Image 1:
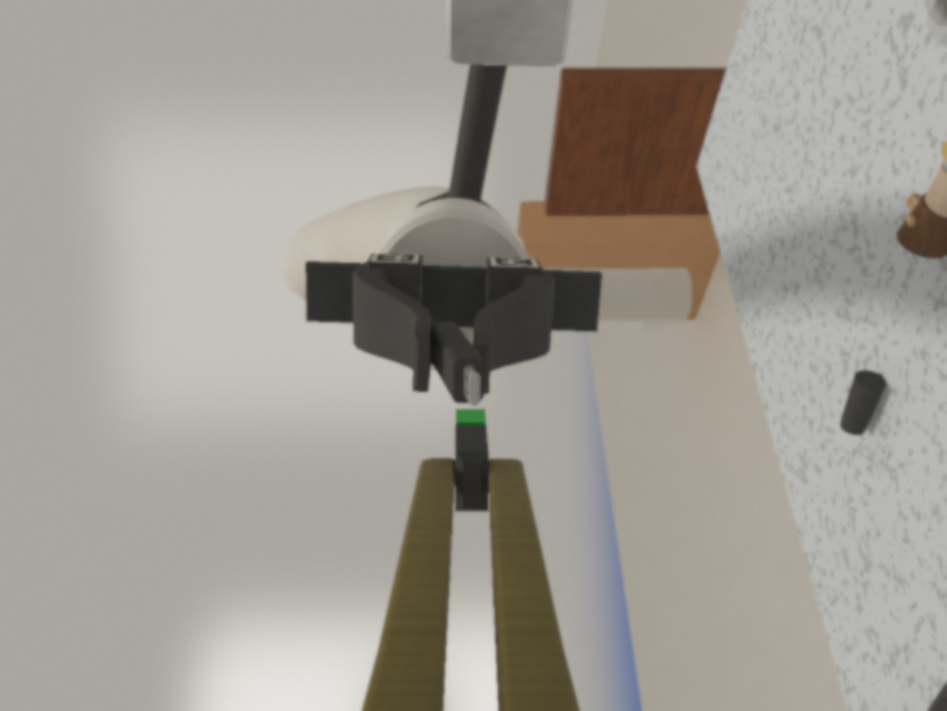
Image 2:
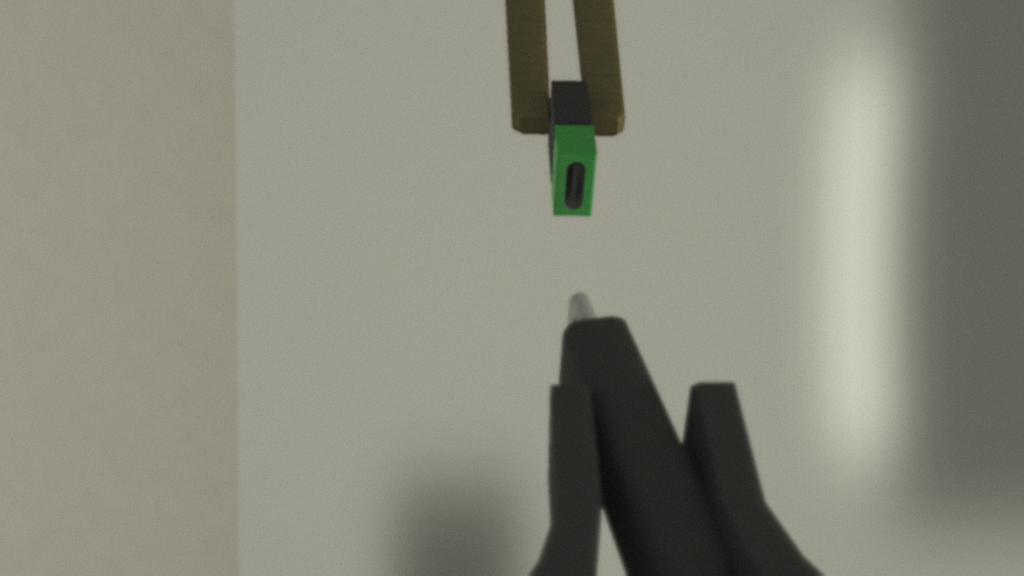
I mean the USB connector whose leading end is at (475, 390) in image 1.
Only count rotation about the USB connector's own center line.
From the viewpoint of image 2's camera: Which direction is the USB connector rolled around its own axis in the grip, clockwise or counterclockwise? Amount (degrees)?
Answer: 2° clockwise
